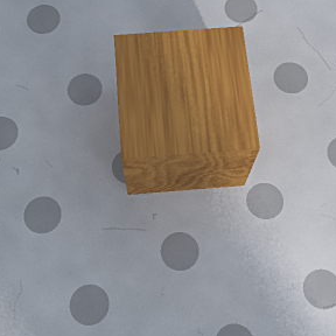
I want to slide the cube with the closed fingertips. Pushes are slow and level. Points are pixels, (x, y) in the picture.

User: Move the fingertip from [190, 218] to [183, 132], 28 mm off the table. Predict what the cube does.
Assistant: It slides along with almost no turn.

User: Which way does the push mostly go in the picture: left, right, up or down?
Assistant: up
